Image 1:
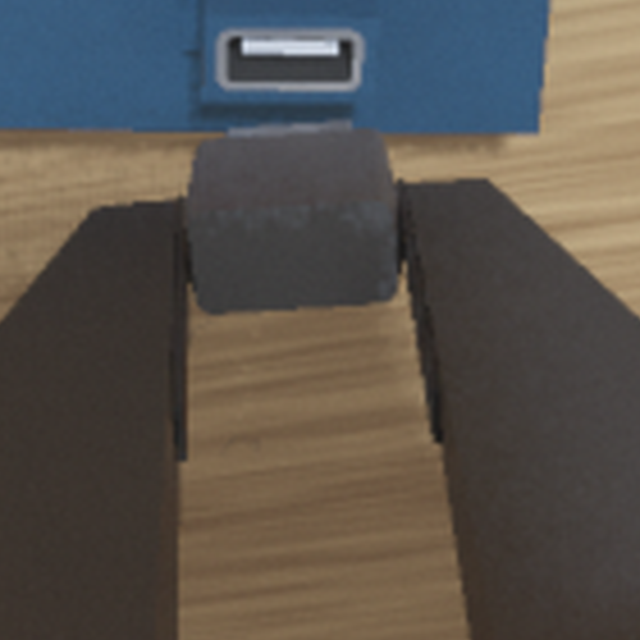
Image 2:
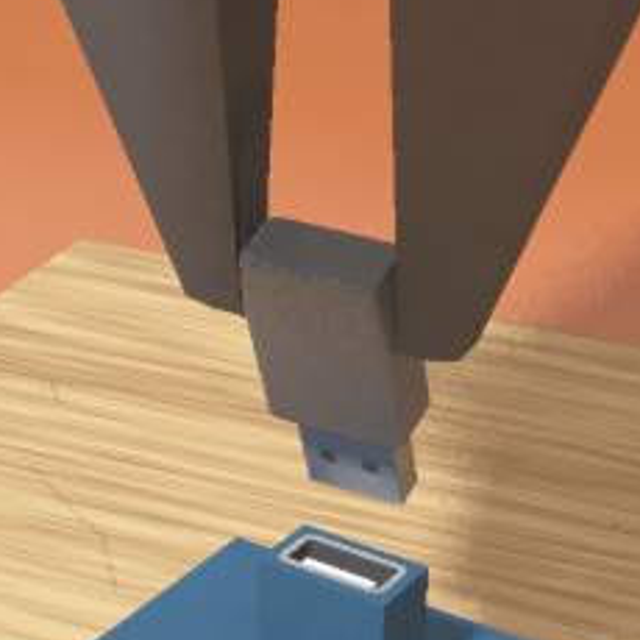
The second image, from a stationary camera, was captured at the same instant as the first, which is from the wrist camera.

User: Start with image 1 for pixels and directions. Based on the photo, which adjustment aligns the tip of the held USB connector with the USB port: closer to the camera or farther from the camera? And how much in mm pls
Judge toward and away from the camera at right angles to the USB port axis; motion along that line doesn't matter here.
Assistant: closer, 4.0 mm
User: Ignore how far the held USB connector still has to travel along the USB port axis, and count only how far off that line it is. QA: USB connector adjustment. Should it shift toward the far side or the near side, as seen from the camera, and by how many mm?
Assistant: Near side, 4.0 mm
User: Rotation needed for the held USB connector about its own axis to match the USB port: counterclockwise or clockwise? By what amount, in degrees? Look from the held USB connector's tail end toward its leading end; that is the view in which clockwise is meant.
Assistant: clockwise, 5.5 degrees
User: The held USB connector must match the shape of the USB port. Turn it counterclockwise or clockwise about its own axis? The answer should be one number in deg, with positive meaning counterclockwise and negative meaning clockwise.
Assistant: -5.5
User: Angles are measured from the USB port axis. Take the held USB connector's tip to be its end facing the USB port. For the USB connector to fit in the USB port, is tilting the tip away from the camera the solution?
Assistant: No
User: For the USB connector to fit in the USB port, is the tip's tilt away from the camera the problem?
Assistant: Yes
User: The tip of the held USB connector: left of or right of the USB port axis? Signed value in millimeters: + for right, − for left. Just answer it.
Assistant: -0.5
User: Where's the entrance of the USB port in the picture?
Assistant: [289, 60]
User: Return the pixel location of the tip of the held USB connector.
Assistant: [291, 147]
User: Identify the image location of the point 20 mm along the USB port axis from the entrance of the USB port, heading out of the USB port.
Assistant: [299, 178]
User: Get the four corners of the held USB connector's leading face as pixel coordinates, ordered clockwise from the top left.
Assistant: [226, 128], [352, 119], [356, 167], [230, 175]
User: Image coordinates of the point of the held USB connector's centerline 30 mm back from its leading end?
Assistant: [293, 239]
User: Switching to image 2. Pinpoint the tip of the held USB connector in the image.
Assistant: [363, 480]
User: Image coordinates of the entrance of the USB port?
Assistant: [342, 563]
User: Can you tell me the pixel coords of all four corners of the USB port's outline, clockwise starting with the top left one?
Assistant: [285, 557], [309, 538], [400, 570], [377, 590]
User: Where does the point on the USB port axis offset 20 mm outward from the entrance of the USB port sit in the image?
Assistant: [345, 410]
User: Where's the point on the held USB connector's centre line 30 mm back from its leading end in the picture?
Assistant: [326, 289]
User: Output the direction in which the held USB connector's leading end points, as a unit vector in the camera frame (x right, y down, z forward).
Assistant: [0.09, 0.67, 0.74]
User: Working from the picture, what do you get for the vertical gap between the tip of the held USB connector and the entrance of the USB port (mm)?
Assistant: 9.2 mm
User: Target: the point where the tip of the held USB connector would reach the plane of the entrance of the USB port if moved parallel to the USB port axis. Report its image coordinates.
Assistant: [362, 548]
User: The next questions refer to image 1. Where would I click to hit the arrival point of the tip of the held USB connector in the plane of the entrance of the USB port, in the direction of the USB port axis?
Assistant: [287, 94]
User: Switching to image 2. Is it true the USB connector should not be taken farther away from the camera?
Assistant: Yes
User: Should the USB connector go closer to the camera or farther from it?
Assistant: Closer
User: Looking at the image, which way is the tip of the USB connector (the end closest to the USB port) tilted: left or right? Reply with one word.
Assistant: right
